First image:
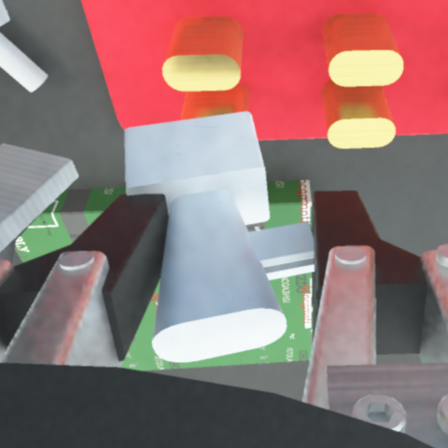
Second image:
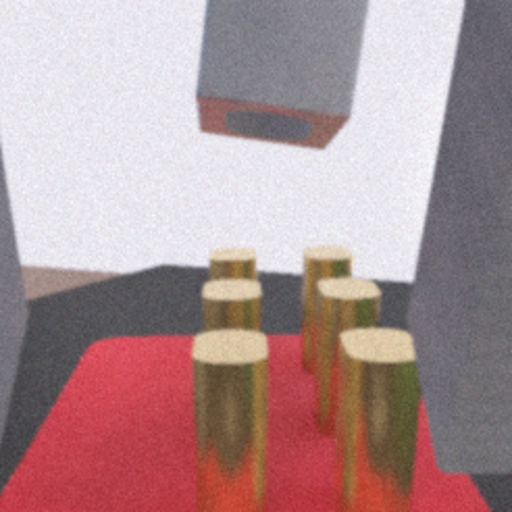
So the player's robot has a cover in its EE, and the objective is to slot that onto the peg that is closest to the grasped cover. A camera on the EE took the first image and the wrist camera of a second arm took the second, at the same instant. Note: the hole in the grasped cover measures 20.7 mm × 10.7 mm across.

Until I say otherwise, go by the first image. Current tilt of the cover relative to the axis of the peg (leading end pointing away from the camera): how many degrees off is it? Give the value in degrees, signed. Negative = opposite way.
-5.2
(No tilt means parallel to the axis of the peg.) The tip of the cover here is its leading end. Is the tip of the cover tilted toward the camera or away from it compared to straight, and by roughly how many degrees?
Toward the camera, 5.2°
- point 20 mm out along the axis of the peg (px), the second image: (228,187)
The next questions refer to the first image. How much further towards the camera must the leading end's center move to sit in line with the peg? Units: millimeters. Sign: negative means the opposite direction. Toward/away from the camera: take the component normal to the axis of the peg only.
4.6
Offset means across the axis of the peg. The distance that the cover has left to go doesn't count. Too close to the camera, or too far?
Too far.
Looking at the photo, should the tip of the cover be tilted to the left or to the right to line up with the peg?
To the right.
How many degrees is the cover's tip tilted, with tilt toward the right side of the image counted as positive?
-11.5°
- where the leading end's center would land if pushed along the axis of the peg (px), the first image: (204,90)
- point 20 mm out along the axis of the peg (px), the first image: (194,114)
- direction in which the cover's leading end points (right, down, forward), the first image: [-0.24, -0.78, 0.58]
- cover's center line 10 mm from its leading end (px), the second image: (279,36)
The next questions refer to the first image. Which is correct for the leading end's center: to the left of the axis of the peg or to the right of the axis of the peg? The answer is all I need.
right
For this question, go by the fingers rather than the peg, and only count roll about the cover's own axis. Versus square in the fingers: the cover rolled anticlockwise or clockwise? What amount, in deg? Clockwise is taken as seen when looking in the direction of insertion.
clockwise, 0.5°
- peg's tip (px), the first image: (201,73)
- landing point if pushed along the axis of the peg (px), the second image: (265,345)
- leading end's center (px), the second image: (267,126)
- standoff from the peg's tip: 26.8 mm
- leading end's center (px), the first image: (195,148)
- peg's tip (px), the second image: (230,345)
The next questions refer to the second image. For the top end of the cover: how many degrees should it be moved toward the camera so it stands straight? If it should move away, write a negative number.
+9.6°
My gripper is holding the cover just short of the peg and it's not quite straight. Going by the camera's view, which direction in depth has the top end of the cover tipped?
Away from the camera
